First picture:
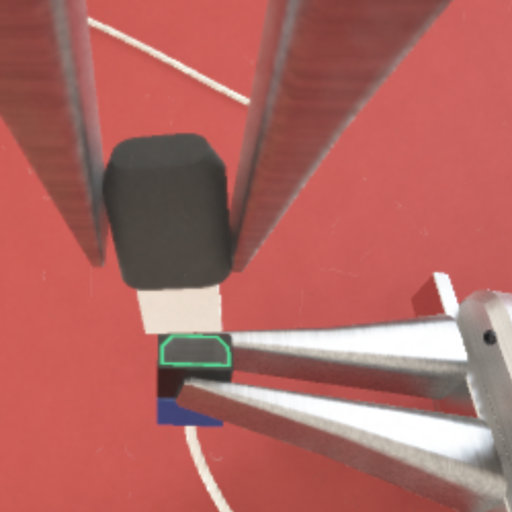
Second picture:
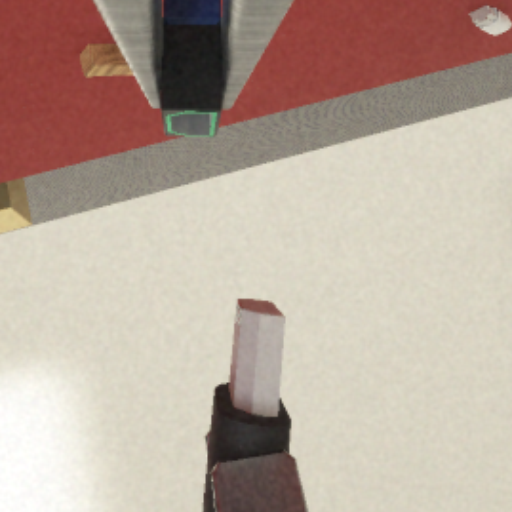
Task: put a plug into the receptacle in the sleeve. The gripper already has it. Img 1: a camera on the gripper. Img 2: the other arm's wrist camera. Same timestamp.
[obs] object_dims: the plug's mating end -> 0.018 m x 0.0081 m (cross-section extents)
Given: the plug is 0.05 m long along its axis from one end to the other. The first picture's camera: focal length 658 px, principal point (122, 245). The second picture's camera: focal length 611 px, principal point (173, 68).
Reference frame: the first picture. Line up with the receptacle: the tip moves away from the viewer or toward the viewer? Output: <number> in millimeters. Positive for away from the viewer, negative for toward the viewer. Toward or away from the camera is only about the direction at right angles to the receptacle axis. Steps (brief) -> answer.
The first picture: tip at (183, 320), receptacle at (195, 350)
The second picture: tip at (259, 305), receptacle at (191, 124)
Let g be the gap along the axis, d the offset away from the first picture's camera, and s the offset to the right in the first picture
s ≈ -3.6 mm
In the first picture it looks 6.8 mm out along the axis: 0.52 g + 0.85 d + 0.01 s = 6.8
In the second picture it looks 36.9 mm out along the axis: 0.97 g - 0.02 d - 0.26 s = 36.9
Solving: g = 36.8 mm, d = -14.5 mm
=> 14.5

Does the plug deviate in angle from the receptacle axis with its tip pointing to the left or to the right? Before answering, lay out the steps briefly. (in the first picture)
Tip at (183, 320)
30 mm back along its center line: (170, 228)
If it were straight, that would be at (189, 238)
The difference has a component of 20.0 px to the left
At about 4.82 px/mm, that's 20.0 / 4.82 = 4.1 mm
Its rear end leans asin(4.1 / 30) = 8° that way, so its tip points to the right
=> right

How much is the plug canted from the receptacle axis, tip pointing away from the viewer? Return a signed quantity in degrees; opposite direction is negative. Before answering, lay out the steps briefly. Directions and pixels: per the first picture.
If it were straight, the plug would be seen about 34° from end-on
It's seen about 40° from end-on
Its rear end leans 40 - 34 = 6° away from the viewer, so its tip points toward the viewer
=> -6

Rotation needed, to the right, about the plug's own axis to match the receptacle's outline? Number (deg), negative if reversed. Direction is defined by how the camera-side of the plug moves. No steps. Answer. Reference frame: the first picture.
1

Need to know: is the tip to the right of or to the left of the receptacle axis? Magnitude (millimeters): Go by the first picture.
3.6 mm left

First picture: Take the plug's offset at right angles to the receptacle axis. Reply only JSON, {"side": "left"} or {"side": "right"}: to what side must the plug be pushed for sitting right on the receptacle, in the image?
{"side": "right"}
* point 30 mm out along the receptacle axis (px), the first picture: (200, 290)
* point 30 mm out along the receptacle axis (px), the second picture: (189, 267)
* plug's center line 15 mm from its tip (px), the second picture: (252, 384)
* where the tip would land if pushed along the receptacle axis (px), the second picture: (254, 130)
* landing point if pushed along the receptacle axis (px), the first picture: (178, 393)

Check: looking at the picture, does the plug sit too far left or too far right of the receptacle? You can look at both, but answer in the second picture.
Too far right

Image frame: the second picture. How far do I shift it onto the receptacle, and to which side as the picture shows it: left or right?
14.1 mm to the left
